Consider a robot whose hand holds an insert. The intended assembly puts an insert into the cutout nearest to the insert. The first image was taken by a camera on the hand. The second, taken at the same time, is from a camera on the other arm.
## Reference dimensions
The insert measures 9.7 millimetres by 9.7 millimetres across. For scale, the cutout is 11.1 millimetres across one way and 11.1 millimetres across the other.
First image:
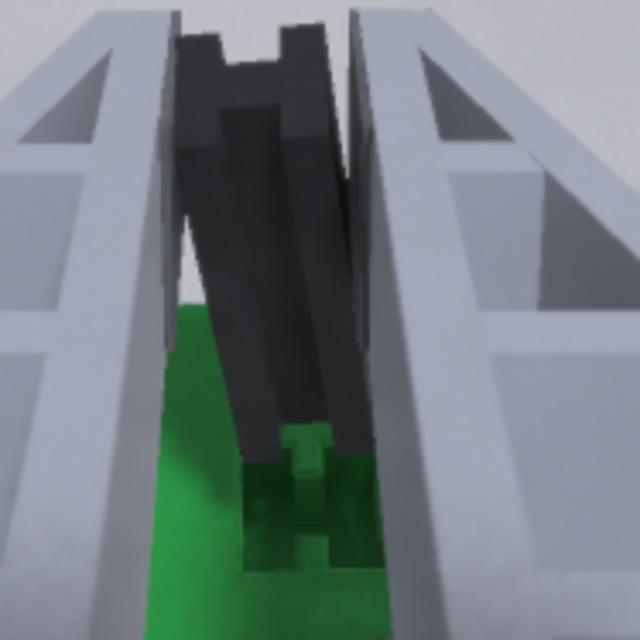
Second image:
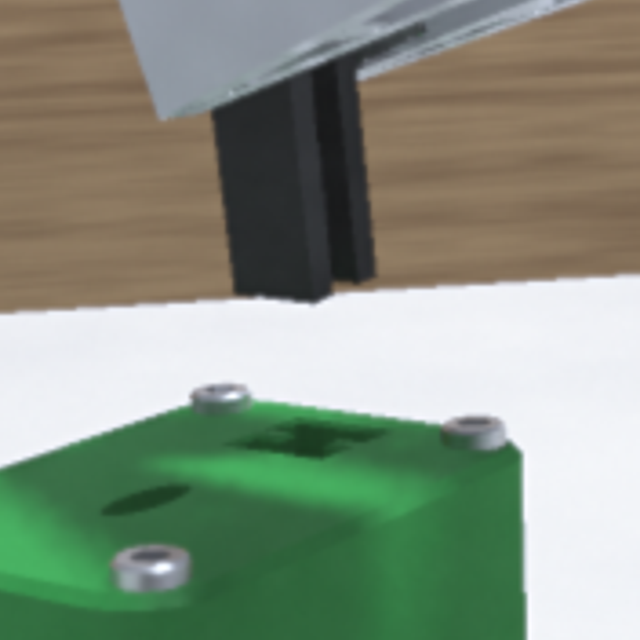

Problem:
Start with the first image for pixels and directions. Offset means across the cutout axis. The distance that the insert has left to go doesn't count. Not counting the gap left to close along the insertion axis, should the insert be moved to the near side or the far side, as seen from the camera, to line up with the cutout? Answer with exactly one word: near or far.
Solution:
far
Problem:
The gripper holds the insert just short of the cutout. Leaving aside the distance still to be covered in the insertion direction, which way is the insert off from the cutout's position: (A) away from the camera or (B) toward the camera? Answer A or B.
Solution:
B
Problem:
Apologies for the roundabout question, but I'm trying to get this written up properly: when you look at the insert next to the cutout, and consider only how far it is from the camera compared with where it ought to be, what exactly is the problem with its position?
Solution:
It's too close to the camera
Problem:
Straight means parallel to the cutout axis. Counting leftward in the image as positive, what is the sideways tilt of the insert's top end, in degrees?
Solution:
6°
